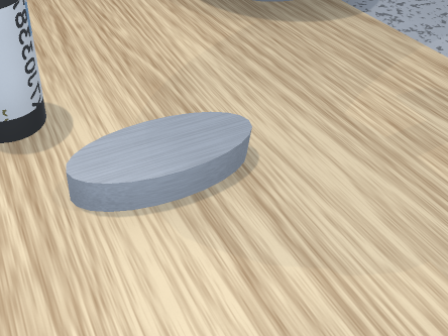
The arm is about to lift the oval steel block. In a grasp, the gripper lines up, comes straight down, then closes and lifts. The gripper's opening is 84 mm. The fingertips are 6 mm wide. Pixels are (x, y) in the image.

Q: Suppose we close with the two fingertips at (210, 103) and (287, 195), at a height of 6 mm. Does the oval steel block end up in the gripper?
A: No.
